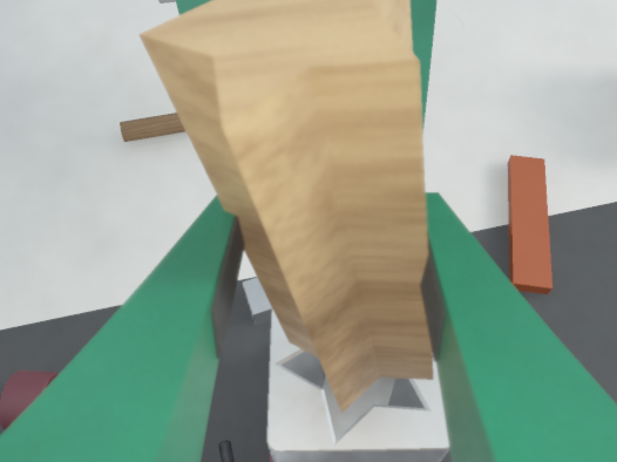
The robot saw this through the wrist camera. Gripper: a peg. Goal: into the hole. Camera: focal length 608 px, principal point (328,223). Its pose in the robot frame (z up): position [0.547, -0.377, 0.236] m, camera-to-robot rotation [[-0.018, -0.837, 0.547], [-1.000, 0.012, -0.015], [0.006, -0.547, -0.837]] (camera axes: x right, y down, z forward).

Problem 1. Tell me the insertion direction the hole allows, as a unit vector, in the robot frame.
[0.00, 0.00, -1.00]
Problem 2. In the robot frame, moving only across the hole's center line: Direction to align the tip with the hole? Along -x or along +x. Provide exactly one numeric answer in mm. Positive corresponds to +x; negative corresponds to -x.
0
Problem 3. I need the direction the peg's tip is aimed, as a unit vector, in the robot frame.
[-0.05, -0.16, -0.99]
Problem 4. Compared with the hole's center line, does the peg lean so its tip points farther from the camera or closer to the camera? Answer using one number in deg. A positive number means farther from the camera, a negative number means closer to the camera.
-1
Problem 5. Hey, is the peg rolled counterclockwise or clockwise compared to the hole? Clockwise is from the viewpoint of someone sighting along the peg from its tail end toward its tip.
clockwise
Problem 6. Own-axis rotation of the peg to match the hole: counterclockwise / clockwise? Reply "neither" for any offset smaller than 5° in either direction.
neither
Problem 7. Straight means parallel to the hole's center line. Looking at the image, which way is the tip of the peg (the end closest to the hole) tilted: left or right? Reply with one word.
right
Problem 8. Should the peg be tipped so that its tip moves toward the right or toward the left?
Its tip should move toward the left.
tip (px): (365,338)
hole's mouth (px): (357,362)
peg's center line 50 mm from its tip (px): (341,240)
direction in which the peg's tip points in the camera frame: [0.15, 0.58, 0.80]
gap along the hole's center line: 18 mm
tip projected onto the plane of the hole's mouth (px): (362,361)
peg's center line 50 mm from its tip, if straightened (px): (378,248)
